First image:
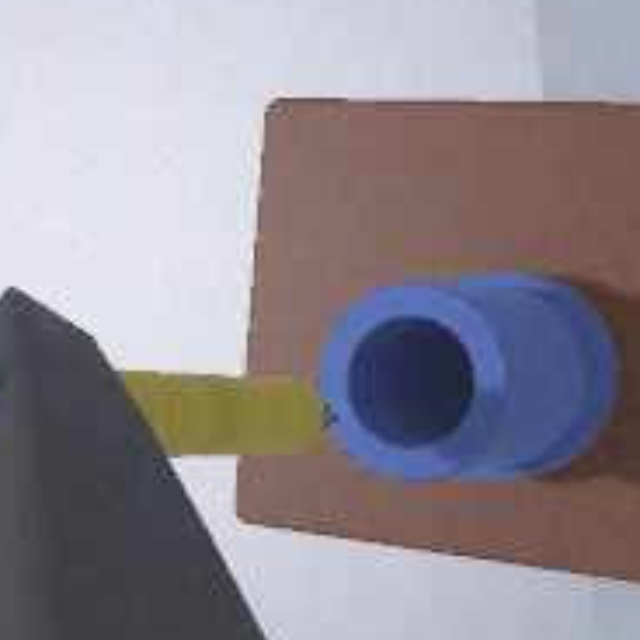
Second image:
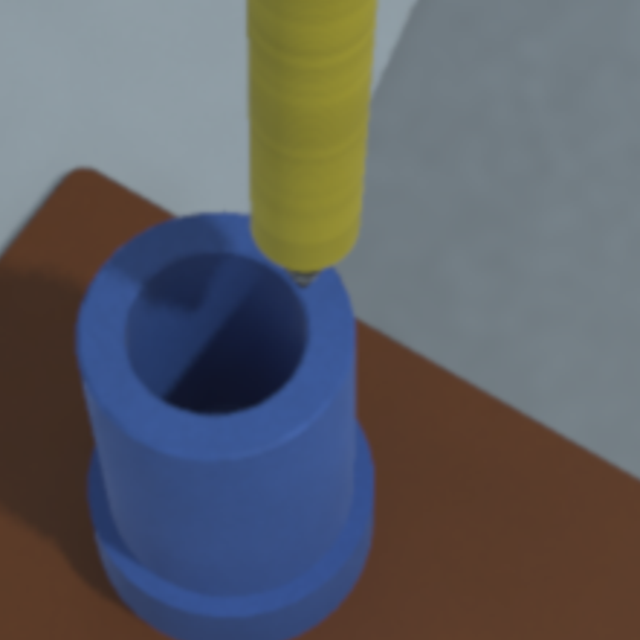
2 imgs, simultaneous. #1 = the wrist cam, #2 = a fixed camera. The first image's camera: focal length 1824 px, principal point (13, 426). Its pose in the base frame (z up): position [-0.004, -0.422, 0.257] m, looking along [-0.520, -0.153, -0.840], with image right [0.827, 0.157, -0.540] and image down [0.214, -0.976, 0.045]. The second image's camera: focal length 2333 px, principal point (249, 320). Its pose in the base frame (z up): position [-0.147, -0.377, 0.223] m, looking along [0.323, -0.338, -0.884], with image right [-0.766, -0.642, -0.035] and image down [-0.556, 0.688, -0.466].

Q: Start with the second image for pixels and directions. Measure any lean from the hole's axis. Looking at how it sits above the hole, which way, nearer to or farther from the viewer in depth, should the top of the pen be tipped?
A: Away from the viewer
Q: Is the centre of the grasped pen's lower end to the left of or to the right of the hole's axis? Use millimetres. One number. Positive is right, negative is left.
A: 8
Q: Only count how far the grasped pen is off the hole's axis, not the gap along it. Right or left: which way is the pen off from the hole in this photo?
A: It's off to the right.
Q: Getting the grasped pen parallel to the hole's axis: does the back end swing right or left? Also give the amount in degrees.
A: Left, 1.3 degrees
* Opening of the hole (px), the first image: (410, 382)
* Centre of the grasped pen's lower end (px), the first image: (335, 417)
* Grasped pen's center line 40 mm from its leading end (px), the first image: (161, 414)
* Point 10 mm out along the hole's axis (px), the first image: (379, 384)
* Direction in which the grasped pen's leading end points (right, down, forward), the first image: [0.59, 0.00, 0.81]
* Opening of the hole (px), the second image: (215, 330)
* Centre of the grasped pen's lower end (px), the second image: (303, 284)
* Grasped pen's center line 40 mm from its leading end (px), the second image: (310, 36)
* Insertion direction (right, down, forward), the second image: [0.03, 0.47, 0.88]
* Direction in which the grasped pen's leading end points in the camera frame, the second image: [0.01, 0.41, 0.91]
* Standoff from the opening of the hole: 7 mm
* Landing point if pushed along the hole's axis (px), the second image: (304, 325)
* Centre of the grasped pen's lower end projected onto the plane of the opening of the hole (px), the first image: (358, 414)
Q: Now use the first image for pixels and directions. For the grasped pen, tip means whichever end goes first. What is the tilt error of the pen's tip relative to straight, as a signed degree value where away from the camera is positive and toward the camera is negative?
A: -2.9°
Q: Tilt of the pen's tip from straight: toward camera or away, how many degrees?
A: Toward, 2.9°
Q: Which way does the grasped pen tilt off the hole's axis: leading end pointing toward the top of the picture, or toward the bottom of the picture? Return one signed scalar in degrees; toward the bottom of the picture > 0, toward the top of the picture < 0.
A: 3.0
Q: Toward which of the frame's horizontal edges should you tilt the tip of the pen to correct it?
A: Toward the top edge
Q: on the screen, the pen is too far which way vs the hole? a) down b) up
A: a
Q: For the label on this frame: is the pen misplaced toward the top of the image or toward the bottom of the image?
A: Bottom
